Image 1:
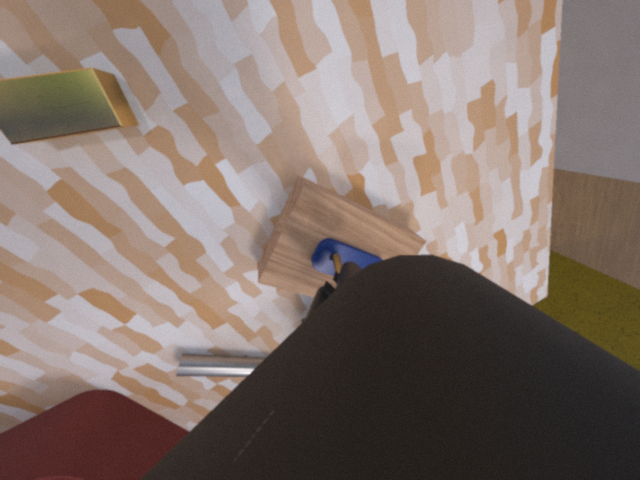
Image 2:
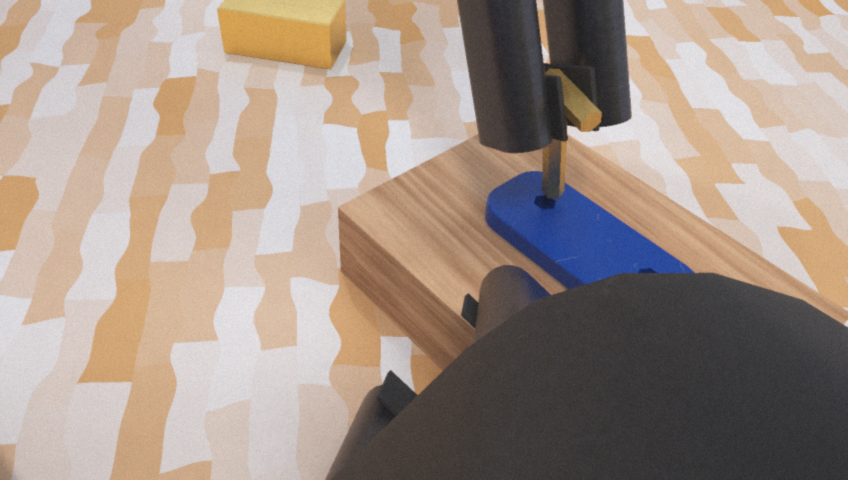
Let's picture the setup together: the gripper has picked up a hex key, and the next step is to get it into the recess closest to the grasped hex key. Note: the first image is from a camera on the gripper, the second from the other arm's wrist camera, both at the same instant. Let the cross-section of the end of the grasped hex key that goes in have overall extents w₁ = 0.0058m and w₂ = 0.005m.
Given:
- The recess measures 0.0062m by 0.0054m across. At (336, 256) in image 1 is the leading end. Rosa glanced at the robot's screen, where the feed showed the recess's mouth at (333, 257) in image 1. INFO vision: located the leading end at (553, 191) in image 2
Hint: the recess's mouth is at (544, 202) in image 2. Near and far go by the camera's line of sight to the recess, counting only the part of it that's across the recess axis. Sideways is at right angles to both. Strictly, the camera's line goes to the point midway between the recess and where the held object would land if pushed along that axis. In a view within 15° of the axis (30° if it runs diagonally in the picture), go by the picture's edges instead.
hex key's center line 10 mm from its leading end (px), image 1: (338, 266)
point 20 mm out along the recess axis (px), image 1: (342, 273)
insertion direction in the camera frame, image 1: [-0.26, -0.44, 0.86]
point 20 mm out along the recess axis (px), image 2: (559, 141)
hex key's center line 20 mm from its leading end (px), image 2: (554, 140)
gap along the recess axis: 2.4 mm
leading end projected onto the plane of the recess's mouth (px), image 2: (551, 198)
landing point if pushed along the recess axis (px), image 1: (335, 254)
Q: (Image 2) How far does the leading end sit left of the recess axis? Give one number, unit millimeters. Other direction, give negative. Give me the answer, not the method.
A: -1.4
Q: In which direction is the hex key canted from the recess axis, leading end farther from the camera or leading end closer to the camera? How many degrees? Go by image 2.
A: farther, 13°
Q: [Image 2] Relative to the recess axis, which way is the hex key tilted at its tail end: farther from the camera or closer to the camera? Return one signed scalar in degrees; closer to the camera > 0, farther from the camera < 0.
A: 13
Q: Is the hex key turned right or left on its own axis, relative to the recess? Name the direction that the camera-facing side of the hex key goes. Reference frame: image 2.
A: left
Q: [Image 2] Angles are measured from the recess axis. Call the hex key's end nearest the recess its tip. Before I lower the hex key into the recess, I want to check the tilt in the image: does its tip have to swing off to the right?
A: No
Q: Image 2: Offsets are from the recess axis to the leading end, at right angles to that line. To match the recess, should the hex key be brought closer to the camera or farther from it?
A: Closer
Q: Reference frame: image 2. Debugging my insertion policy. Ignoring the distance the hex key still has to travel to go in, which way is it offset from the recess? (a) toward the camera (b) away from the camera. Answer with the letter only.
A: b
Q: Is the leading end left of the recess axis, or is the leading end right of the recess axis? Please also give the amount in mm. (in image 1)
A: right, 2.1 mm
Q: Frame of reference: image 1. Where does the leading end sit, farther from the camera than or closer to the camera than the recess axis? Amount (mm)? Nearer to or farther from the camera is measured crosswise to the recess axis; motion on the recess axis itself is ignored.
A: closer, 1.4 mm
